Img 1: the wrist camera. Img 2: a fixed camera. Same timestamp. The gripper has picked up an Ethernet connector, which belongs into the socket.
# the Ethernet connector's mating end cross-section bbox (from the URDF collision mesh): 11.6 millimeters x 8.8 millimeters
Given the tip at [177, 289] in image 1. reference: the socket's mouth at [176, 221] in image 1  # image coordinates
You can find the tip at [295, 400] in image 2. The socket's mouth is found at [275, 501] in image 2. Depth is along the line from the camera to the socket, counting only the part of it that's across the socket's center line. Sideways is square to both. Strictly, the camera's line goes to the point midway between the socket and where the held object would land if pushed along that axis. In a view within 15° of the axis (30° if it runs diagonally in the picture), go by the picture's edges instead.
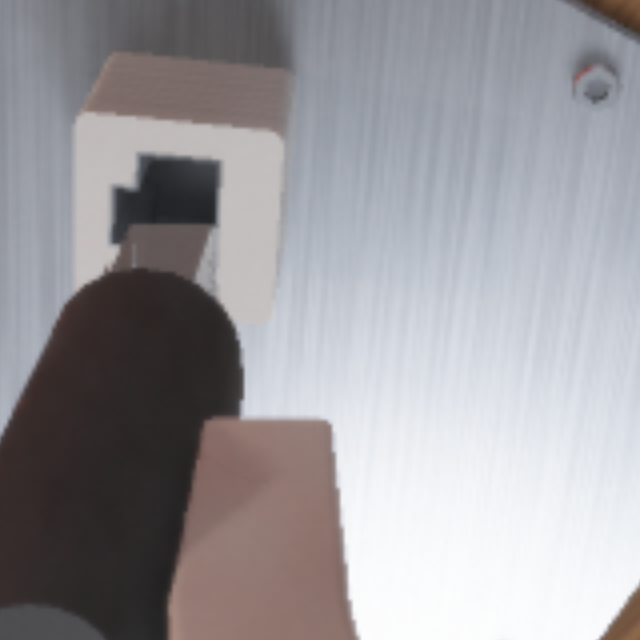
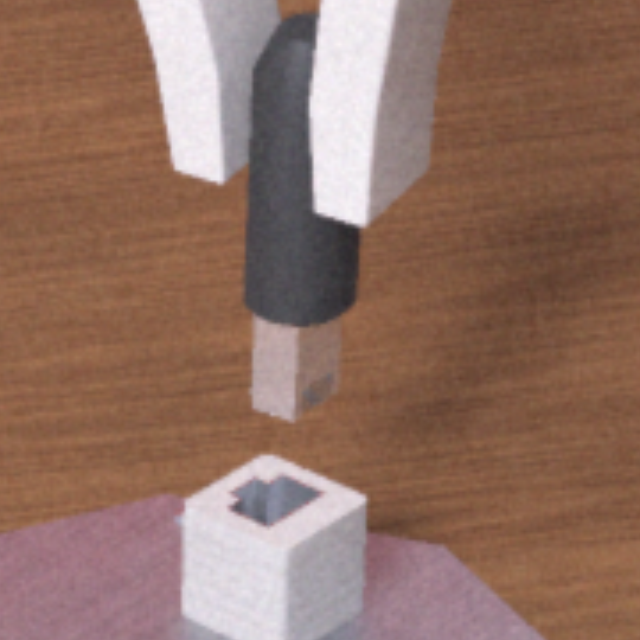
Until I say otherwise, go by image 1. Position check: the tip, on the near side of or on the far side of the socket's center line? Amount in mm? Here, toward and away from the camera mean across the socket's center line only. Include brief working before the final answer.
Image 1: tip at [177, 289], socket at [176, 221]
Image 2: tip at [295, 400], socket at [275, 501]
Let g be the gap along the axis, d the offset away from image 1's camera, and s the offset to the right in image 1
s ≈ 1.8 mm
In image 1 it looks 5.3 mm out along the axis: 0.4 g + 0.91 d - 0.01 s = 5.3
In image 2 it looks 13.7 mm out along the axis: 0.86 g - 0.32 d - 0.4 s = 13.7
Solving: g = 16.3 mm, d = -1.3 mm
=> Near side, 1.3 mm
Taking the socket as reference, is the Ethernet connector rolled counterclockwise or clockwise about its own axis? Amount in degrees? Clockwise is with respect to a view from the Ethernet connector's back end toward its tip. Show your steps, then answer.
Across its tip, its midline runs from [124, 290] to [231, 289]
Matched to the socket, that would run from [123, 284] to [231, 295]
So it's rolled about 7° counterclockwise
=> Counterclockwise, 7 degrees
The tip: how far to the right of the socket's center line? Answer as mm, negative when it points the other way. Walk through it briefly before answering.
Tip at [177, 289], socket at [176, 221]
Gap along the axis ≈ 16.2 mm
Pushed straight in, it lands at [200, 214]
Its miss has a component of 20.3 px right
Scale that way ≈ 11.27 px/mm
Offset = 20.3 / 11.27 = 1.8 mm
=> 1.8
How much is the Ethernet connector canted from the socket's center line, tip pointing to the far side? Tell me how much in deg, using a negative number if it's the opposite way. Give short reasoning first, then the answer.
If it were straight, the Ethernet connector would be seen about 26° from end-on
It's seen about 24° from end-on
Its back end leans 26 - 24 = 2° to the near side, so its tip points to the far side
=> 2
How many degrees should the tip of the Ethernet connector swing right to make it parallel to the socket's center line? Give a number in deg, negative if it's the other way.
-1
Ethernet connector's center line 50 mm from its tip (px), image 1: [58, 629]
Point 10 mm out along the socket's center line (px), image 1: [161, 266]
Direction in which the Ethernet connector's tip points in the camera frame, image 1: [-0.01, -0.46, 0.89]
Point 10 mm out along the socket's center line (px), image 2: [277, 437]
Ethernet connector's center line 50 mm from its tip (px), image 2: [311, 64]
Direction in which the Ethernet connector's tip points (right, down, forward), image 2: [0.00, 0.93, 0.37]
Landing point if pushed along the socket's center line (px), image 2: [291, 503]
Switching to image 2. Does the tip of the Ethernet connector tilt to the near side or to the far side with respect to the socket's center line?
Near side
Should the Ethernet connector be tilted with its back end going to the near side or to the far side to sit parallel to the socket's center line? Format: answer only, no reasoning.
Near side
